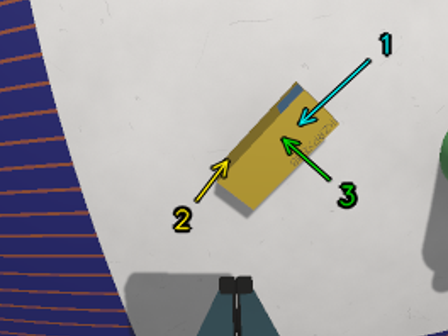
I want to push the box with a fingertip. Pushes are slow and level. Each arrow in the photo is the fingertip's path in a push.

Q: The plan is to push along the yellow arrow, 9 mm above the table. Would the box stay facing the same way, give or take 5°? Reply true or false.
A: false
